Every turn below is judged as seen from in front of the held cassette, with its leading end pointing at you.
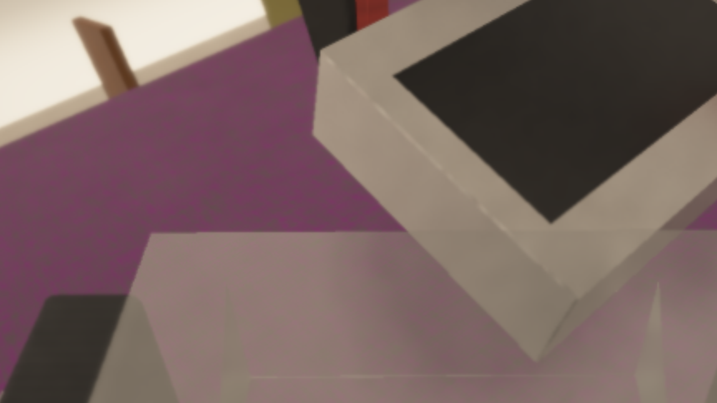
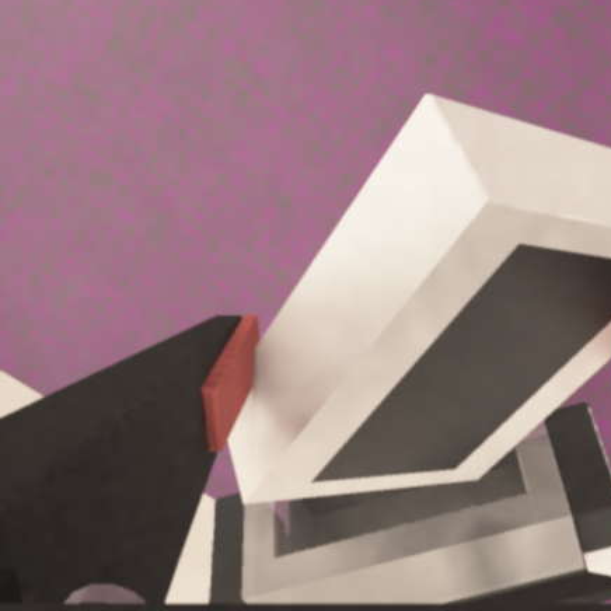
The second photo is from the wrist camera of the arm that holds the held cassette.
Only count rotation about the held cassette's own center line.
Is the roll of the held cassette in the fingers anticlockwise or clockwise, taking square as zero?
Clockwise
